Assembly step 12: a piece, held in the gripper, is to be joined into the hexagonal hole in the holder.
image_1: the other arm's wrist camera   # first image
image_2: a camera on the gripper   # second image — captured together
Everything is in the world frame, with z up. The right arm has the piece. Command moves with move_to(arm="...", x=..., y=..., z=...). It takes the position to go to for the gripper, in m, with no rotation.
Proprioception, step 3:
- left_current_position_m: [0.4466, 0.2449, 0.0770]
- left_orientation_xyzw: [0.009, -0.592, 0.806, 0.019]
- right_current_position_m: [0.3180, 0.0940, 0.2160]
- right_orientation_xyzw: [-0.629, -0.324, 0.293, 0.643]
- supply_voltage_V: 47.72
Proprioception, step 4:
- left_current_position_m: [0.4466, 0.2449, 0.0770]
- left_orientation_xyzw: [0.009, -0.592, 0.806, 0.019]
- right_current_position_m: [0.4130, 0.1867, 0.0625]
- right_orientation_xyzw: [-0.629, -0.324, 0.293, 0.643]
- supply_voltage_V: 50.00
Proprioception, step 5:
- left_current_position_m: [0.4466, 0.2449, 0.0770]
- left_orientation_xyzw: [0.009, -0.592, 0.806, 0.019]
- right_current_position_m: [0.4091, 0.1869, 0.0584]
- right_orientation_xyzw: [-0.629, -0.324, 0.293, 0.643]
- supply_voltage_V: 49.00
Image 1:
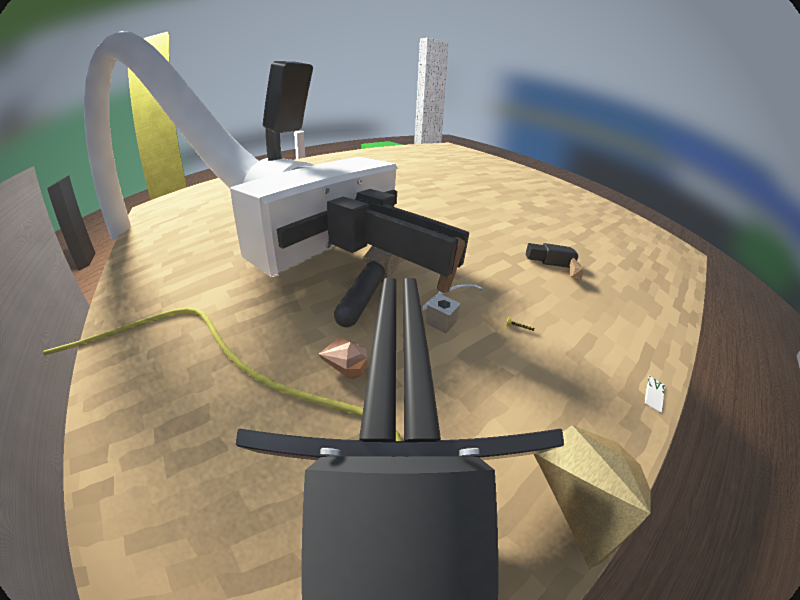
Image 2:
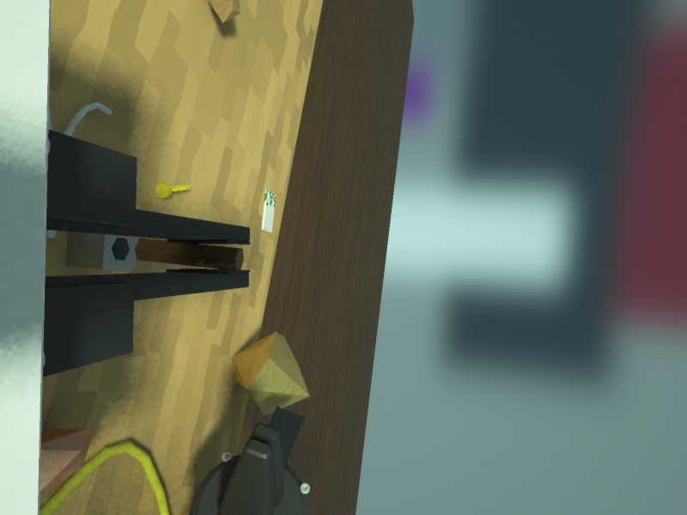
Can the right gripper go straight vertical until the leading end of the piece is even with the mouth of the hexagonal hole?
move_to(arm="right", x=0.4091, y=0.1869, z=0.0466)
